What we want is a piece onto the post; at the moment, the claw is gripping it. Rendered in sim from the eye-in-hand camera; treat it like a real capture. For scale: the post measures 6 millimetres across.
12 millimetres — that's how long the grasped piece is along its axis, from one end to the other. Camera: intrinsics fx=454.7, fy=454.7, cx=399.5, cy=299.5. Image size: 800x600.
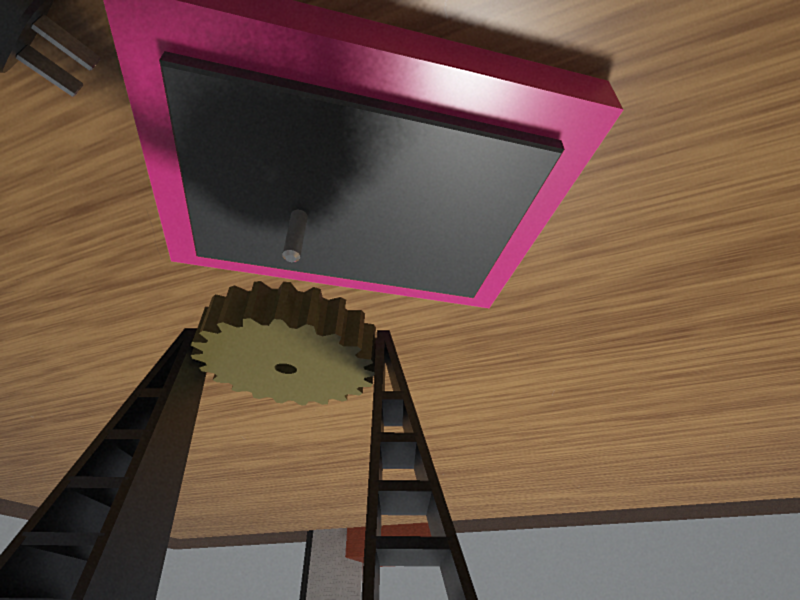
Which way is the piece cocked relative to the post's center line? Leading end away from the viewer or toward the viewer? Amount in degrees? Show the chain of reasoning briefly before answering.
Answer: If it were straight, the piece would be seen about 59° from end-on
It's seen about 60° from end-on
Its rear end leans 60 - 59 = 1° away from the viewer, so its leading end points toward the viewer
Final answer: toward, 1°
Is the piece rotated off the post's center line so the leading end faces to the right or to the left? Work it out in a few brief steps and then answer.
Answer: Leading end at (293, 334)
10 mm back along its center line: (286, 363)
If it were straight, that would be at (287, 363)
The difference has a component of 1.0 px to the left
At about 3.53 px/mm, that's 1.0 / 3.53 = 0.3 mm
Its rear end leans asin(0.3 / 10) = 2° that way, so its leading end points to the right
Final answer: right
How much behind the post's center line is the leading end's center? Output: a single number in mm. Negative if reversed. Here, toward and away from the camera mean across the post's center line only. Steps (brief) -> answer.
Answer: Leading end at (293, 334), post at (290, 258)
Gap along the axis ≈ 27.5 mm
Pushed straight on, it lands at (305, 265)
Its miss has a component of 3.9 px away from the viewer
Scale that way ≈ 1.91 px/mm
Offset = 3.9 / 1.91 = 2.0 mm
Final answer: 2.0
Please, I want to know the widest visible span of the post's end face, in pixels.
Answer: 11 px
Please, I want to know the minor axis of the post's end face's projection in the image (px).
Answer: 7 px
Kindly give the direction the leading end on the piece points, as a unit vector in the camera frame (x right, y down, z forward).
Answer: [0.04, -0.81, 0.59]
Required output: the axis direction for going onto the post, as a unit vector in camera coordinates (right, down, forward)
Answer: [0.01, -0.80, 0.59]
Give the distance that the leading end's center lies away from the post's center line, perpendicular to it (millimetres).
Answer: 5.4 mm
